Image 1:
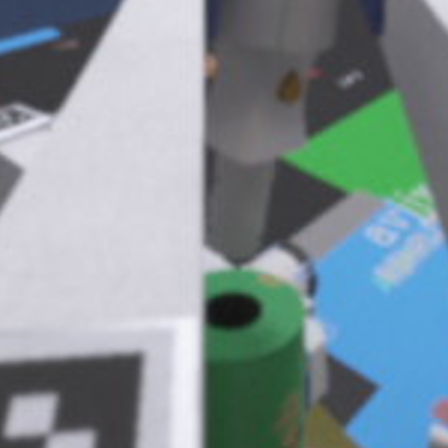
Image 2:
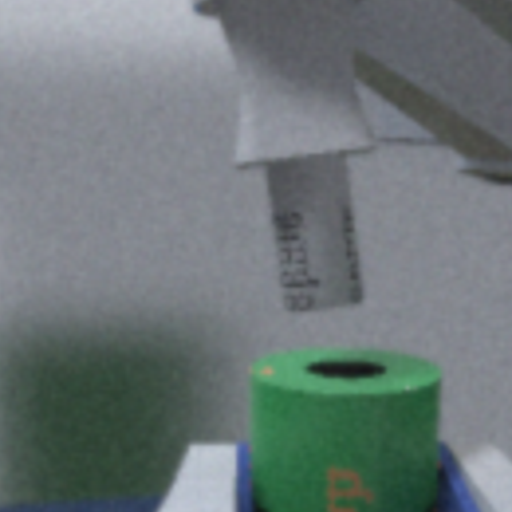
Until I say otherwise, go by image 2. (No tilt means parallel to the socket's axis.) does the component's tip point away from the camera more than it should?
no
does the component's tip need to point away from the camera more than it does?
yes
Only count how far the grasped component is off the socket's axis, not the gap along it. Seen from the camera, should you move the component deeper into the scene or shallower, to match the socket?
Deeper
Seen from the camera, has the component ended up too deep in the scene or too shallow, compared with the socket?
Too shallow
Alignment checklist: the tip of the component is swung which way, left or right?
right
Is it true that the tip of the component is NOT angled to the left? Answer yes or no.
yes
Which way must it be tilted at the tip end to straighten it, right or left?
left
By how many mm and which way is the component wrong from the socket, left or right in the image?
2.8 mm left
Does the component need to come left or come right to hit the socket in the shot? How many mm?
Right, 2.8 mm
